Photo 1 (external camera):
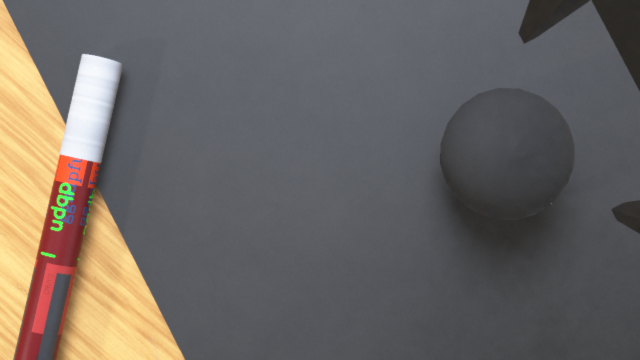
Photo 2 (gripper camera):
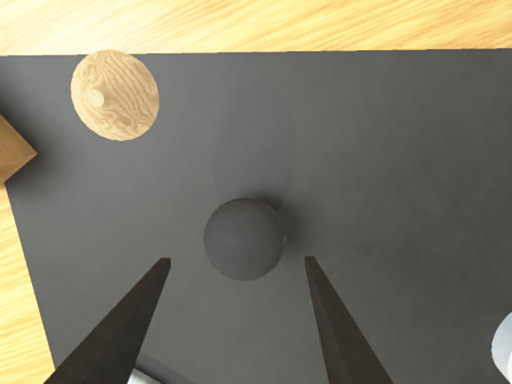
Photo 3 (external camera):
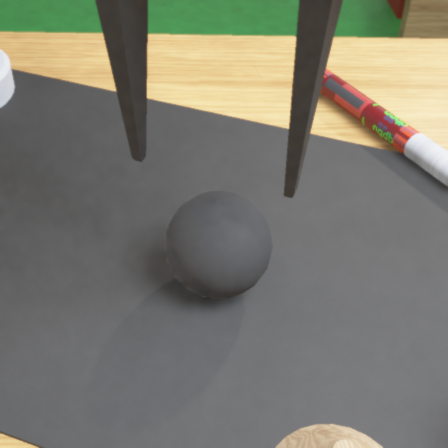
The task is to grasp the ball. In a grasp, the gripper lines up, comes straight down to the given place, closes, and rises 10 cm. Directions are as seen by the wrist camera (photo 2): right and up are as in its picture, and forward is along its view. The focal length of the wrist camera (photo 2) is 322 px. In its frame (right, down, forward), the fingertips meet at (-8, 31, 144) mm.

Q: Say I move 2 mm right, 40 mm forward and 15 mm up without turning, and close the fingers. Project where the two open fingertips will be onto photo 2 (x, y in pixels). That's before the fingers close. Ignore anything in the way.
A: (192, 219) and (296, 218)

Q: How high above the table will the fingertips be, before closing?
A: 30 mm

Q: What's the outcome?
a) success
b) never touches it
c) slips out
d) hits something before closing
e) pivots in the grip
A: c

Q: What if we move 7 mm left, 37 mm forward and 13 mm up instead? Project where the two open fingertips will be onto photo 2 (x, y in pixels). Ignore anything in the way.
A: (176, 223) and (282, 222)

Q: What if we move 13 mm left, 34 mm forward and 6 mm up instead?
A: (164, 237) and (272, 236)
